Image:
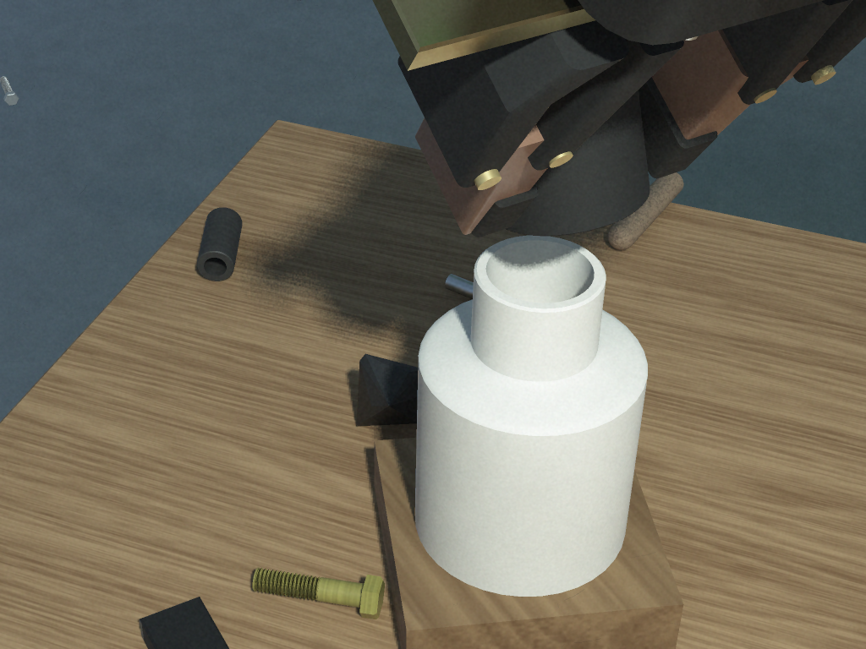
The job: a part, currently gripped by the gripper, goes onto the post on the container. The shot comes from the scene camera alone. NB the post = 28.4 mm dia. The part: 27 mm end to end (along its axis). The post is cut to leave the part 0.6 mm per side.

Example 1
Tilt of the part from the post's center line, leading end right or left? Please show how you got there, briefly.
Leading end at [569, 200]
10 mm back along its center line: [562, 155]
If it were straight, that would be at [572, 158]
The difference has a component of 10.5 px left
At about 4.92 px/mm, that's 10.5 / 4.92 = 2.1 mm
Its top leans asin(2.1 / 10) = 12° that way, so its leading end points right
=> right

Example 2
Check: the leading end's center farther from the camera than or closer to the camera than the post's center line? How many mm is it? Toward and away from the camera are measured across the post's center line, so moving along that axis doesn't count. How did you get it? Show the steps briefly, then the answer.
Leading end at [569, 200], post at [540, 270]
Gap along the axis ≈ 18.5 mm
Pushed straight on, it lands at [562, 272]
Its miss has a component of 0.1 px closer to the camera
Scale that way ≈ 2.68 px/mm
Offset = 0.1 / 2.68 = 0.0 mm
=> 0.0 mm

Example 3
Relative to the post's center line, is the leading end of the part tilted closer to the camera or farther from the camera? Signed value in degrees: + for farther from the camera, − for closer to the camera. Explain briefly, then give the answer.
If it were straight, the part would be seen about 58° from end-on
It's seen about 66° from end-on
Its top leans 66 - 58 = 8° farther from the camera, so its leading end points closer to the camera
=> -8

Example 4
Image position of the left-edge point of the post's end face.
[477, 265]

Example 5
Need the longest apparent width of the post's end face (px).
126 px

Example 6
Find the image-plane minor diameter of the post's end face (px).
72 px

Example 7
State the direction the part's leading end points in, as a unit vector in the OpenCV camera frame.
[0.18, 0.87, 0.47]

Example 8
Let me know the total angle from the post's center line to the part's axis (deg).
15°
